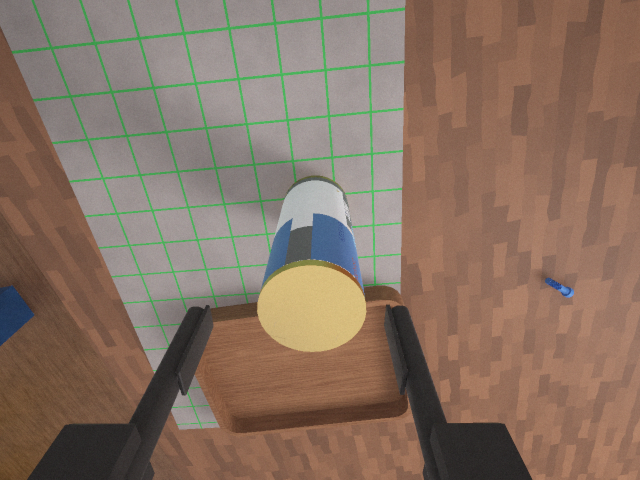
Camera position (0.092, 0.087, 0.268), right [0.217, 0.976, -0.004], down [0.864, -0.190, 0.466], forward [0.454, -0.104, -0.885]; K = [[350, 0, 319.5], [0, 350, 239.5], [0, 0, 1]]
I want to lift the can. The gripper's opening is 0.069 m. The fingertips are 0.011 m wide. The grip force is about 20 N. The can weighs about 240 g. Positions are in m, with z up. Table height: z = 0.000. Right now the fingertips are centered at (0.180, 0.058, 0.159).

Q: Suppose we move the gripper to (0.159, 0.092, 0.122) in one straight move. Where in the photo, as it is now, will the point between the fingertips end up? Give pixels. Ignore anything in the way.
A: (362, 214)

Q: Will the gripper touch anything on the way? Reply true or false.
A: false
